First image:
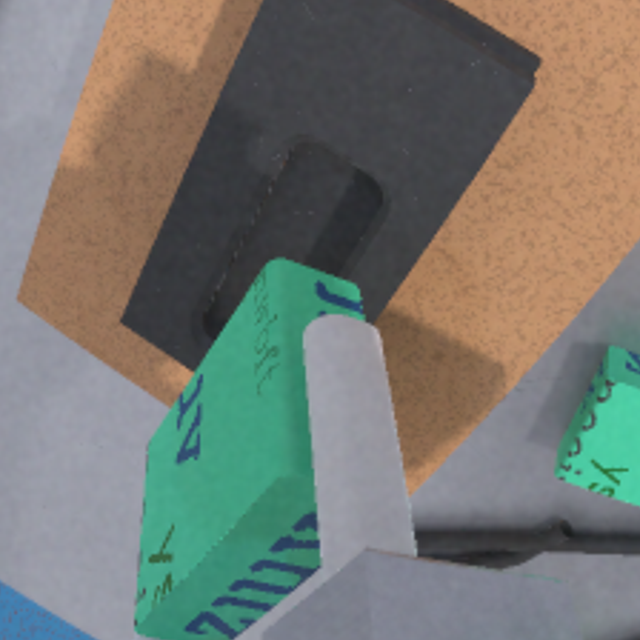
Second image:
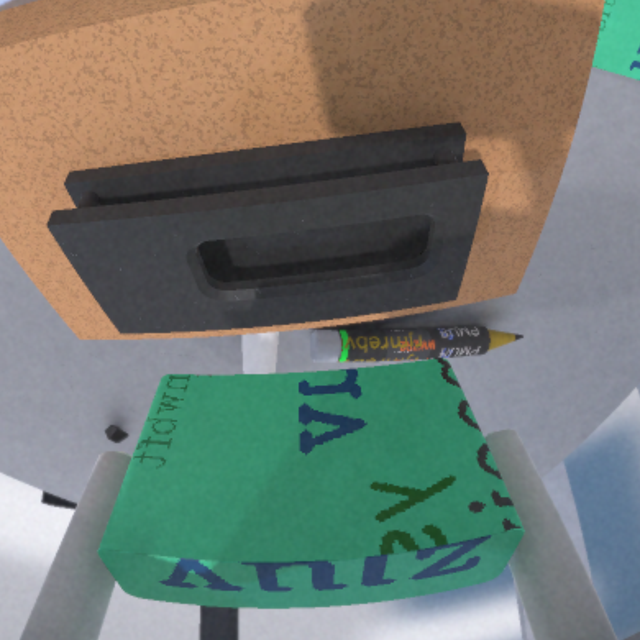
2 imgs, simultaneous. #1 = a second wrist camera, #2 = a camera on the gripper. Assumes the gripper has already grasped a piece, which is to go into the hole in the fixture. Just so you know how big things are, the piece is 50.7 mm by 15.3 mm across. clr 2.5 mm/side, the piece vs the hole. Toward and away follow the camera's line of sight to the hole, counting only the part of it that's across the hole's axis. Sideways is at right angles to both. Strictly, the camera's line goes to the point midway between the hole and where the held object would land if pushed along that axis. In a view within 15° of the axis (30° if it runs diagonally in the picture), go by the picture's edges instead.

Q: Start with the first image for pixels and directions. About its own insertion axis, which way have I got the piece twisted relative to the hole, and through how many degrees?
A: Clockwise, through 3 degrees.

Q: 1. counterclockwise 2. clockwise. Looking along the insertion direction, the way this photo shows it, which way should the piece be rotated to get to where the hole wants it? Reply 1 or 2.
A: 1

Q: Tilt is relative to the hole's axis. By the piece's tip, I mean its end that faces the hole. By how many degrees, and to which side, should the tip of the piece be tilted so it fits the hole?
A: 26° to the right

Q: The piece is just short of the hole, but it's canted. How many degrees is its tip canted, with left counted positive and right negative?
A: +26°

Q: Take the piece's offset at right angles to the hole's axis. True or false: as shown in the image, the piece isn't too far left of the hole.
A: True

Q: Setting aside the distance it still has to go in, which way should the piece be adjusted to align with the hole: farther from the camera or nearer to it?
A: Farther

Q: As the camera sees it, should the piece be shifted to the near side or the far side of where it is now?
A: the far side
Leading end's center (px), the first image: [243, 377]
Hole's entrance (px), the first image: [280, 271]
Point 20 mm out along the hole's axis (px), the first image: [240, 323]
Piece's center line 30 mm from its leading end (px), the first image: [245, 539]
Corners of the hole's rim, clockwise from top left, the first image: [295, 135], [389, 193], [267, 383], [191, 333]
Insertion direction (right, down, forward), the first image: [0.39, -0.41, 0.83]
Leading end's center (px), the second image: [306, 403]
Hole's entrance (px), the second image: [318, 263]
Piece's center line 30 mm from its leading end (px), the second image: [311, 547]
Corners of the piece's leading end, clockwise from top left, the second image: [158, 373], [451, 355], [441, 417], [173, 432]
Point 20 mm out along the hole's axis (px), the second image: [327, 338]
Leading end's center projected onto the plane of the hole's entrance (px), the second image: [294, 249]
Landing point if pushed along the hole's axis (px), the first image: [317, 270]

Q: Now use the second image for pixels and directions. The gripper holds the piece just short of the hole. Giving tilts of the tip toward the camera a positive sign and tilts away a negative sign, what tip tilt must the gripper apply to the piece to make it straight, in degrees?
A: +26°
